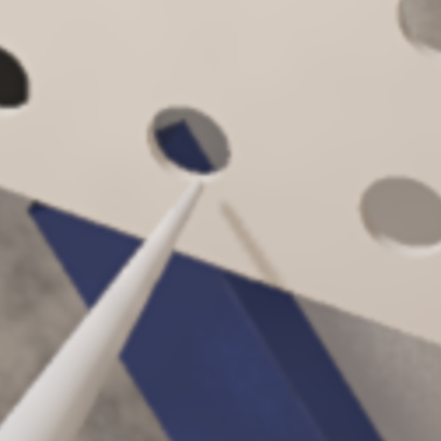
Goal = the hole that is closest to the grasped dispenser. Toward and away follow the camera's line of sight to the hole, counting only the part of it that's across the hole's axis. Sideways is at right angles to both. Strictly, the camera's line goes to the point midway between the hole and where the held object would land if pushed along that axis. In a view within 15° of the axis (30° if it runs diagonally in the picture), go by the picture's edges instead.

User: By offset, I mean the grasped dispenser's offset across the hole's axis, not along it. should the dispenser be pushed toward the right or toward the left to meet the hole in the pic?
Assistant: toward the left

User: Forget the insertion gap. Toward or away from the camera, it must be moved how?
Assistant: Toward the camera

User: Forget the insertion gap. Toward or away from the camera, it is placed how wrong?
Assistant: Too far away from the camera

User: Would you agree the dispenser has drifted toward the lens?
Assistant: No
